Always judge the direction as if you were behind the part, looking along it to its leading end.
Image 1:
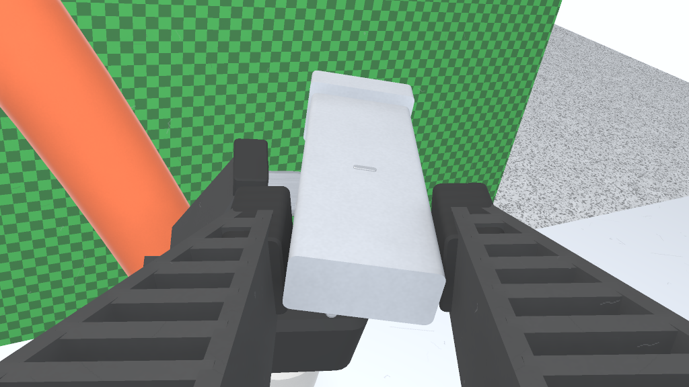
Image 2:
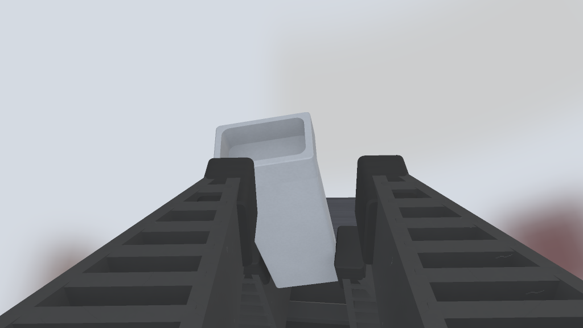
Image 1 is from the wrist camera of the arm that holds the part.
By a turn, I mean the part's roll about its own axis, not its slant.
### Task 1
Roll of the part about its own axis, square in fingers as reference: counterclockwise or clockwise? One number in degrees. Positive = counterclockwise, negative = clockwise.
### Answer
-10
